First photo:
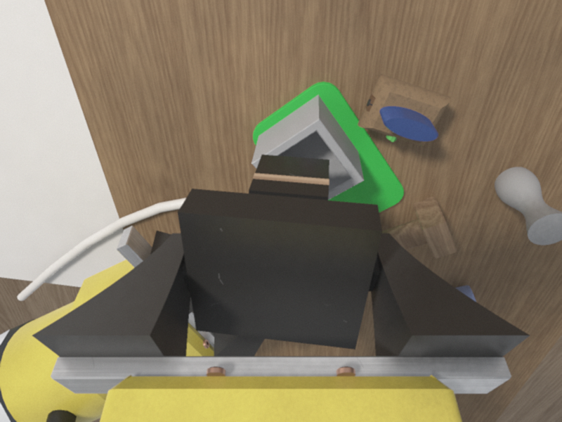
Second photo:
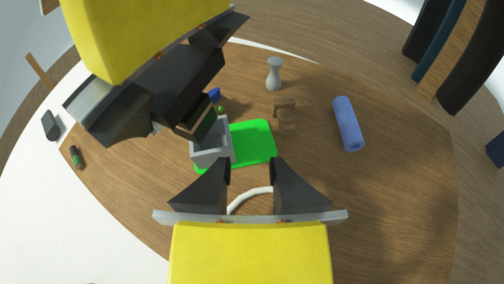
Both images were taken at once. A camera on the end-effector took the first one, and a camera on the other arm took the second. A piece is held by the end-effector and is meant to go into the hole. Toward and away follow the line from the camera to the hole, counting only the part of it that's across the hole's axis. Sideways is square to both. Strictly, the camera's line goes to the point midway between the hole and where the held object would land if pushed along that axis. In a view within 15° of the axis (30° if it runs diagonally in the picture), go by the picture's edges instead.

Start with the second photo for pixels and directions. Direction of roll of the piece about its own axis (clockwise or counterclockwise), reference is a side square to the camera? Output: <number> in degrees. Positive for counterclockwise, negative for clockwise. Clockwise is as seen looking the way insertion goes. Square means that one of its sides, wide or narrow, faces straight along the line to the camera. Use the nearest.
30

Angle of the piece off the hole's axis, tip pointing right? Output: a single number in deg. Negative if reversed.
4

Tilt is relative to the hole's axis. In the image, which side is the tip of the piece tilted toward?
Right

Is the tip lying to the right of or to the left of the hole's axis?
Left

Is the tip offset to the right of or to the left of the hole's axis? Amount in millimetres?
Left, 8.2 mm

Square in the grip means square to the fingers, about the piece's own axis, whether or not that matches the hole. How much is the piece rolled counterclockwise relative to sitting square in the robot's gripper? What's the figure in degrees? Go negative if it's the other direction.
-2
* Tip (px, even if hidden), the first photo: (294, 184)
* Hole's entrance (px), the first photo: (307, 172)
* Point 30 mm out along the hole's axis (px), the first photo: (307, 206)
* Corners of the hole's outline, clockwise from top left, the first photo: (263, 165), (316, 131), (351, 179), (300, 207)
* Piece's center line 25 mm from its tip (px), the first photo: (288, 215)
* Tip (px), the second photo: (196, 126)
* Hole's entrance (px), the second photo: (208, 134)
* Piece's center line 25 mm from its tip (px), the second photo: (186, 109)
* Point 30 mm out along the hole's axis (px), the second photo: (201, 115)
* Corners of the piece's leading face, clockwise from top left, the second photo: (192, 110), (217, 118), (200, 145), (176, 134)
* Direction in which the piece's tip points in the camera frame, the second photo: [0.09, 0.46, 0.89]
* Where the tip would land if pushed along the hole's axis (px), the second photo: (201, 137)
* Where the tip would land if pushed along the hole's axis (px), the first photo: (295, 163)
